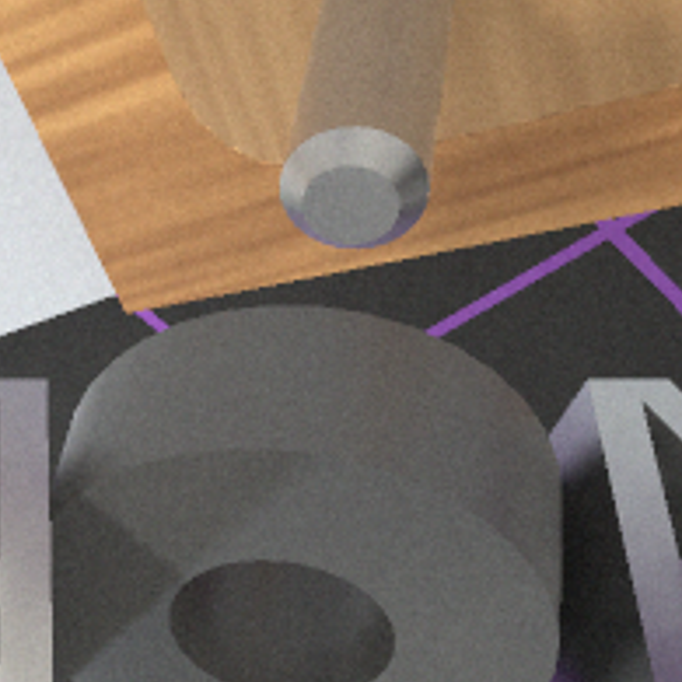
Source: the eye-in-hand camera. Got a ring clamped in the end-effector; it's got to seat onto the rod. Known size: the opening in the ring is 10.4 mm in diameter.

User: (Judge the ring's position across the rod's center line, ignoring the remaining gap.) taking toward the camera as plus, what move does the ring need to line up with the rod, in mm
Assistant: -3.9 mm

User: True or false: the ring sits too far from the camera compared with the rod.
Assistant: False
